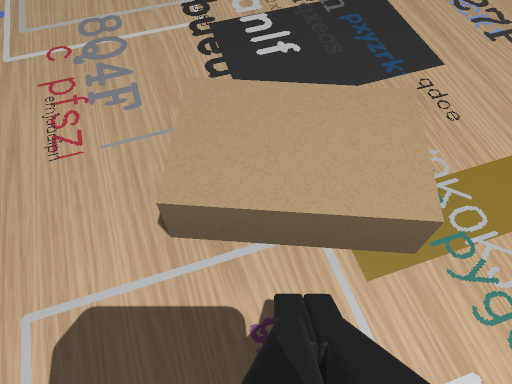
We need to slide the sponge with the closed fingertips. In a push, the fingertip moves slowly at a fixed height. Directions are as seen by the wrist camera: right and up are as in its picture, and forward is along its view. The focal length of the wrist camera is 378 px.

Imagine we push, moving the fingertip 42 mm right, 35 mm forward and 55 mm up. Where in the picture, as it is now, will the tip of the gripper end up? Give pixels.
[387, 162]

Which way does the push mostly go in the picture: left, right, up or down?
up

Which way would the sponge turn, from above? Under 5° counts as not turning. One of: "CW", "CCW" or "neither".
CCW

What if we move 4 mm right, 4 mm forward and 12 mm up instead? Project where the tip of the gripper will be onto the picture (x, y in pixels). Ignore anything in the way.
[312, 278]
